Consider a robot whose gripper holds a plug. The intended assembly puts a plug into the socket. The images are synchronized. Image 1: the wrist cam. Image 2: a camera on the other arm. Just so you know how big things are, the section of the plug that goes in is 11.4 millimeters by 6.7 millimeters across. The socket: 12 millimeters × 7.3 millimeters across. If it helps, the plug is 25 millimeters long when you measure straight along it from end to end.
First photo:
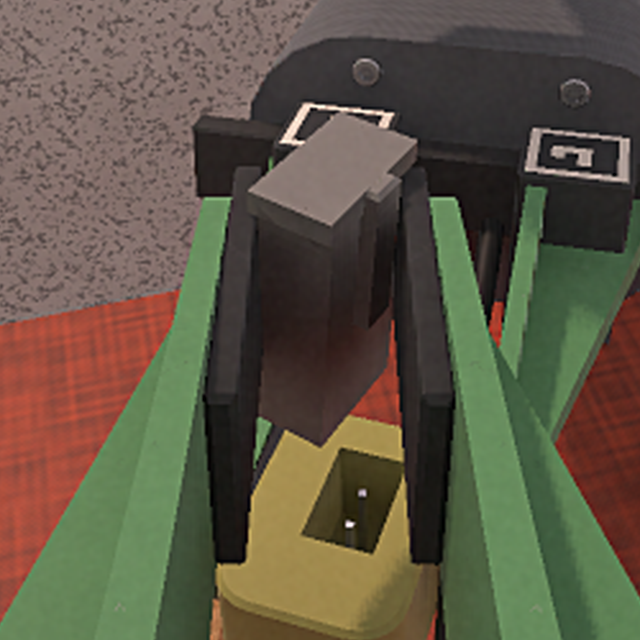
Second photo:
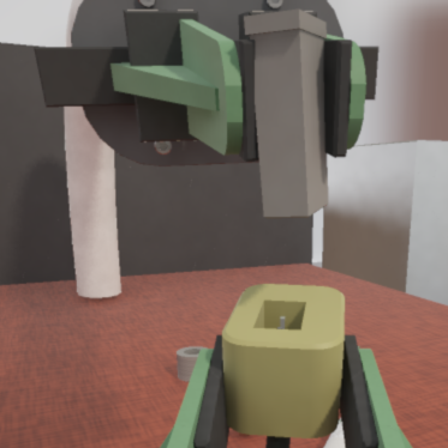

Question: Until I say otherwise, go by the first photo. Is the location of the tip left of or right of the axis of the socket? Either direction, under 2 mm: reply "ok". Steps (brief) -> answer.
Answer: Tip at (323, 392), socket at (356, 498)
Gap along the axis ≈ 15.9 mm
Pushed straight in, it lands at (326, 512)
Its miss has a component of 29.5 px left
Scale that way ≈ 10.23 px/mm
Offset = 29.5 / 10.23 = 2.9 mm
So: Left

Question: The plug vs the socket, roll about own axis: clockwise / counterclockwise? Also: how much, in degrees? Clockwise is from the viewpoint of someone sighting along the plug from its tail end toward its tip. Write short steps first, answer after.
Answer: Across its tip, its midline runs from (291, 377) to (355, 408)
Matched to the socket, that would run from (287, 382) to (358, 402)
So it's rolled about 13° clockwise
So: Clockwise, 13°

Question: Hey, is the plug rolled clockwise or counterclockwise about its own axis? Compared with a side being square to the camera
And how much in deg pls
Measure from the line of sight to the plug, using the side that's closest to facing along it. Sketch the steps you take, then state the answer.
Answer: Across its tip, its midline runs from (291, 377) to (355, 408)
Square to the camera, that would run from (285, 390) to (360, 394)
So it's rolled about 30° clockwise
So: Clockwise, 30°

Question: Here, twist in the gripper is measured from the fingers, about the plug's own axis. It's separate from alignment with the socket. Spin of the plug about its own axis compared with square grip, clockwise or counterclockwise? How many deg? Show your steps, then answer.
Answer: Across its tip, its midline runs from (291, 377) to (355, 408)
Square in the fingers, that would run from (285, 391) to (360, 393)
So it's rolled about 32° clockwise
So: Clockwise, 32°

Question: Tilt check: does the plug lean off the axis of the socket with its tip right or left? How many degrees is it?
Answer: Left, 4°

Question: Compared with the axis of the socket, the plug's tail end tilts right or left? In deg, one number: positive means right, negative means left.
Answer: +4

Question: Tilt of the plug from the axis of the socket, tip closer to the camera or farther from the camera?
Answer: Farther

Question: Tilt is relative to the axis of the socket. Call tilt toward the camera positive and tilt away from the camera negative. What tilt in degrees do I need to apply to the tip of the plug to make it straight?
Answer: +3°
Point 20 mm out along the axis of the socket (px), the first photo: (354, 344)
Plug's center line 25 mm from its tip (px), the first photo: (335, 165)
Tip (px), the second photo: (297, 211)
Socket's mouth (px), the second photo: (281, 314)
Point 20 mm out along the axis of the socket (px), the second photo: (282, 186)
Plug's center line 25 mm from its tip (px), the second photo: (287, 20)
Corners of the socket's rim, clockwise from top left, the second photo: (264, 300), (306, 301), (300, 330), (253, 327)
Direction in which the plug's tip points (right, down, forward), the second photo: [0.06, 0.91, 0.41]
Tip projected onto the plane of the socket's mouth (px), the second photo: (296, 309)

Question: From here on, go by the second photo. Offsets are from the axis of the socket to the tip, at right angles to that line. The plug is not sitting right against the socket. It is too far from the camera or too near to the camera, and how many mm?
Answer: Too far from the camera, by 2.3 mm.

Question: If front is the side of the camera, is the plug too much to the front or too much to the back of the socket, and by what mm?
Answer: Too much to the back, 2.3 mm.

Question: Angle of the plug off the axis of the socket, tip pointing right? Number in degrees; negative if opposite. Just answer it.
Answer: +4

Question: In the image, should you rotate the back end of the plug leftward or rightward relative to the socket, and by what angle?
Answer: Rightward, 4°
